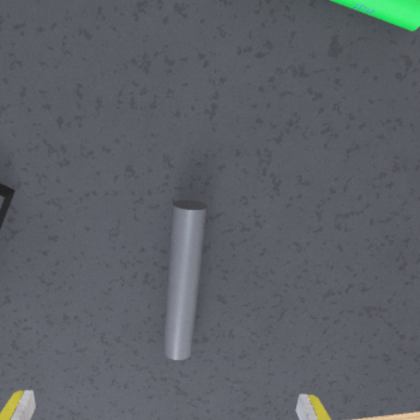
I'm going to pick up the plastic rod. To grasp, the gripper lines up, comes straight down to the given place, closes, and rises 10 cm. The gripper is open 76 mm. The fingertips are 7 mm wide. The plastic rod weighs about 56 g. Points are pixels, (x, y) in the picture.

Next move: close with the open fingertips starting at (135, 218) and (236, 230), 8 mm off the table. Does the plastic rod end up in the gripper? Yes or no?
Yes
